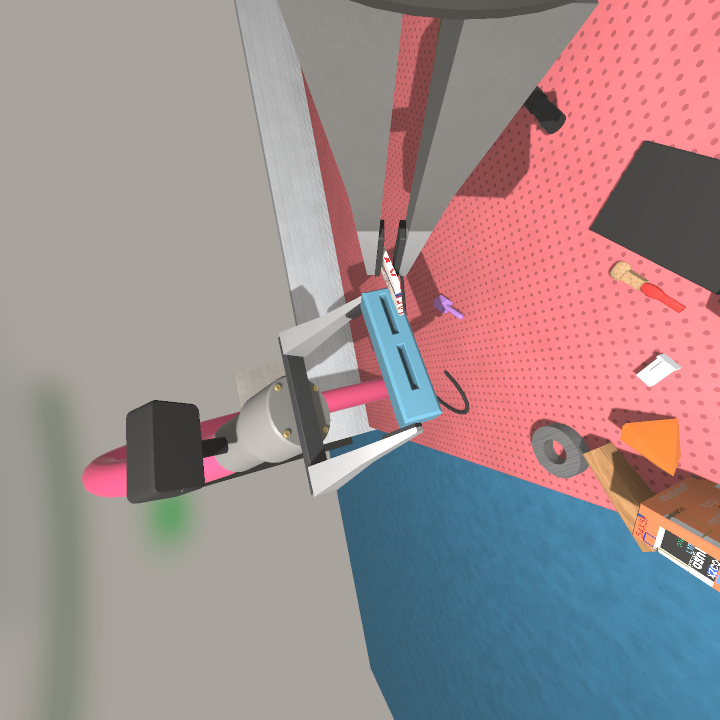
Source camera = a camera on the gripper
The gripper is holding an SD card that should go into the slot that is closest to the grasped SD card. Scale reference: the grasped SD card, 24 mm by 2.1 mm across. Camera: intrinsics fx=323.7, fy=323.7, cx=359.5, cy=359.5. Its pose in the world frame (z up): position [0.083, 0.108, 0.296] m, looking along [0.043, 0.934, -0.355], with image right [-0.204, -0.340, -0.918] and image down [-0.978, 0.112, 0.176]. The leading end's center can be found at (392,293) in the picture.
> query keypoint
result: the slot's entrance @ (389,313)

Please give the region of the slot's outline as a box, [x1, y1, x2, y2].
[379, 293, 399, 333]

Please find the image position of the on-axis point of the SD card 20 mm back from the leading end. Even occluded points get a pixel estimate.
(388,271)

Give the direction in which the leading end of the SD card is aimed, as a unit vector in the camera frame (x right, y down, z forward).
[0.18, 0.26, 0.95]

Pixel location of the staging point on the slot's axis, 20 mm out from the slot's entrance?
(394,293)

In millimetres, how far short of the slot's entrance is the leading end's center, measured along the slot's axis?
30 mm

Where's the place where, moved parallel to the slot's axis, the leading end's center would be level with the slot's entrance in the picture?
(384,323)

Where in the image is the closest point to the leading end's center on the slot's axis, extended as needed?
(398,282)

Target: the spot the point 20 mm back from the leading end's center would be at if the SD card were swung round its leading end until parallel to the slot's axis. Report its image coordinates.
(399,266)

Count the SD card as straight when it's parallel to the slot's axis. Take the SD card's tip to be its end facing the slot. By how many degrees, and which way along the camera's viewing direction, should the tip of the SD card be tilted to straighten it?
10° toward the camera

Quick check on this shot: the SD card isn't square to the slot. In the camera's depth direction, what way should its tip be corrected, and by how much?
Toward the camera, 10°

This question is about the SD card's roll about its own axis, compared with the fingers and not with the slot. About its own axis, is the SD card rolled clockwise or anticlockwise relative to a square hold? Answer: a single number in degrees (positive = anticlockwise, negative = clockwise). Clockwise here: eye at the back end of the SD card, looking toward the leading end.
20

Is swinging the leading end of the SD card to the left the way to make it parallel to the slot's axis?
Yes

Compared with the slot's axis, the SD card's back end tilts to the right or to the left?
Left

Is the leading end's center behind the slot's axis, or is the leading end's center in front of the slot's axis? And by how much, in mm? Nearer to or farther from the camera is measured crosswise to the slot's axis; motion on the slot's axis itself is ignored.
7 mm in front

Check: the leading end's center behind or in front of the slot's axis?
In front

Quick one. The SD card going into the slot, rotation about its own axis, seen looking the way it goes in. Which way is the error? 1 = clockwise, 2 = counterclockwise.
2

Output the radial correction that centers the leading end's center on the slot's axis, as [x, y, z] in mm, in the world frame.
[5.3, 0.7, -4.6]

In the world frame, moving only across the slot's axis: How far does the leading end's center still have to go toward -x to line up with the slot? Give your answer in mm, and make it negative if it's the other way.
-5

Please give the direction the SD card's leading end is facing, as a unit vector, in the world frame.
[-0.25, 0.85, -0.46]
